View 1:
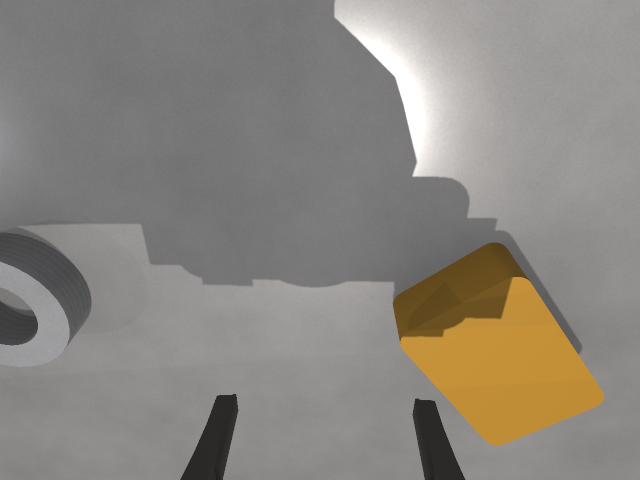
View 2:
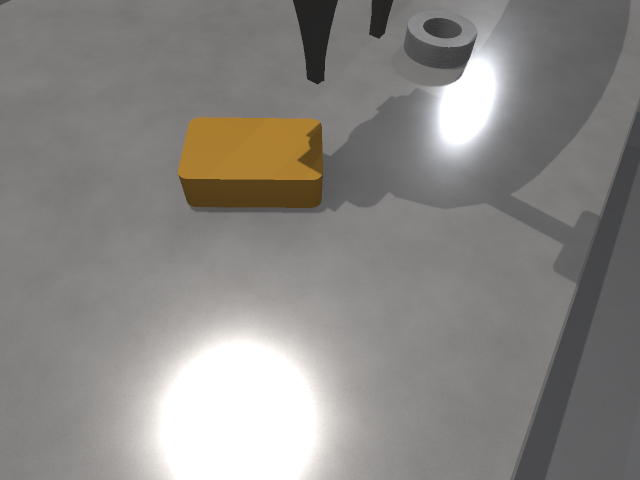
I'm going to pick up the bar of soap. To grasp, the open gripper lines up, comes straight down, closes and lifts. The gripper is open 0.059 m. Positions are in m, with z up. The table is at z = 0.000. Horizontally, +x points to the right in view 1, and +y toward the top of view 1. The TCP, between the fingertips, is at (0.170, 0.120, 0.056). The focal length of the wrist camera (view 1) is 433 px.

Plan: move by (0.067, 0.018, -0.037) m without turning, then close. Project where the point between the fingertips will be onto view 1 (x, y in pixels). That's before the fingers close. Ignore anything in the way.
(501, 295)

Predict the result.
It slips out as the fingers close.

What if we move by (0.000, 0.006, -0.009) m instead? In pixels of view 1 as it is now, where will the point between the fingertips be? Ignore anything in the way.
(325, 371)

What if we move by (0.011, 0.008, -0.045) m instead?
(353, 301)
